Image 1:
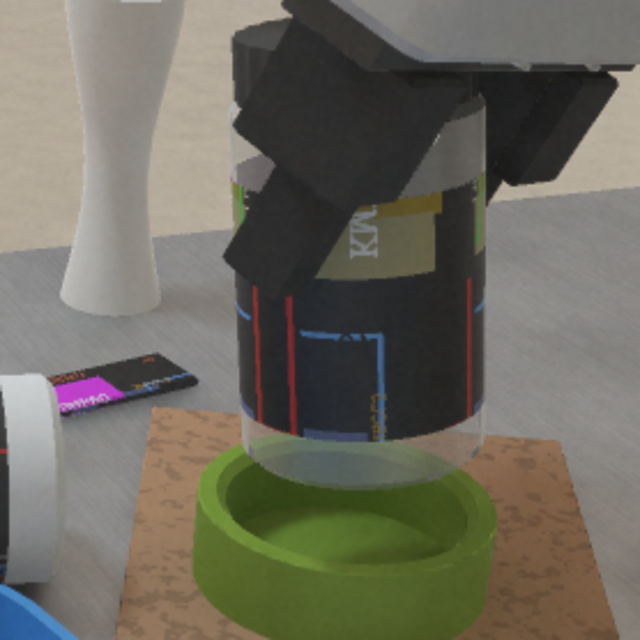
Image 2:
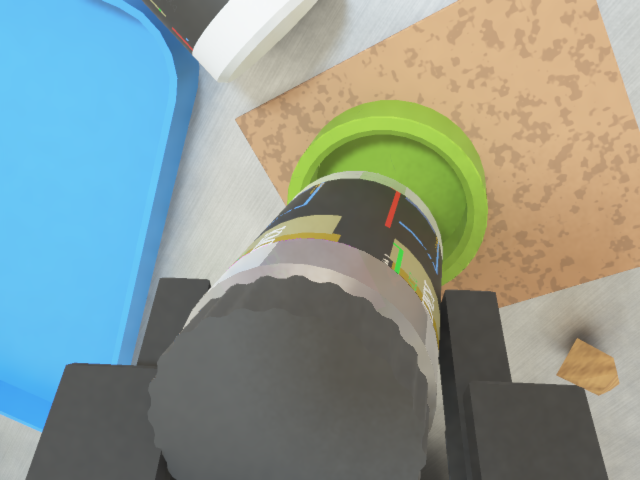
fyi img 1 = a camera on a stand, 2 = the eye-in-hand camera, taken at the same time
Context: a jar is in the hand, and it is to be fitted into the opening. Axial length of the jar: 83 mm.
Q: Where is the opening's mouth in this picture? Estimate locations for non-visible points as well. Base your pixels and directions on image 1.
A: [346, 497]

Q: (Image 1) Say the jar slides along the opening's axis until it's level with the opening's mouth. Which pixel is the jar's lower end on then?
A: [354, 513]

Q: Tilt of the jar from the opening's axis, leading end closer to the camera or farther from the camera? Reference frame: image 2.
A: farther

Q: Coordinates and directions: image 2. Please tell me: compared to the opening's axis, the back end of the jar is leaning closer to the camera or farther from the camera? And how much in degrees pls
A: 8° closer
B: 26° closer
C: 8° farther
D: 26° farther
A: A

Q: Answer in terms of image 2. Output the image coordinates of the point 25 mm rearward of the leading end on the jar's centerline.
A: [343, 285]

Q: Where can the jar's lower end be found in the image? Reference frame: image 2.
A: [358, 249]

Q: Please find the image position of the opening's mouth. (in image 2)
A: [383, 215]

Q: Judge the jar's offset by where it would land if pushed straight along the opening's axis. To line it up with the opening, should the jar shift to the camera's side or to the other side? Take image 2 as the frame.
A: the camera's side

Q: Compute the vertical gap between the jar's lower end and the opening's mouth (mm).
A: 15

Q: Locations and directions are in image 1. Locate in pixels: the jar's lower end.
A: [362, 445]

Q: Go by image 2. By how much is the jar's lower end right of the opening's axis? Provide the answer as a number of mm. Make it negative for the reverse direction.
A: -4

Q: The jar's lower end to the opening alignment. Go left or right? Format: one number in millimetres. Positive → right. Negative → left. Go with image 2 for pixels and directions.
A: 4

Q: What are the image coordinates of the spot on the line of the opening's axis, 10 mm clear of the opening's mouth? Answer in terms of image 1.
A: [351, 454]

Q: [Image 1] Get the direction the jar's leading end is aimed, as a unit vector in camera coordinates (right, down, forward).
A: [0.06, 0.94, 0.34]

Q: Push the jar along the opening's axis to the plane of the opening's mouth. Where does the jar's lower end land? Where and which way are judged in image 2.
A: [366, 226]

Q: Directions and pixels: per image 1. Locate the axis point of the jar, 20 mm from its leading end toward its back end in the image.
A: [360, 351]

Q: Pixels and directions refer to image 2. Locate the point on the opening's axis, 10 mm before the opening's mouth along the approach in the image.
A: [379, 229]
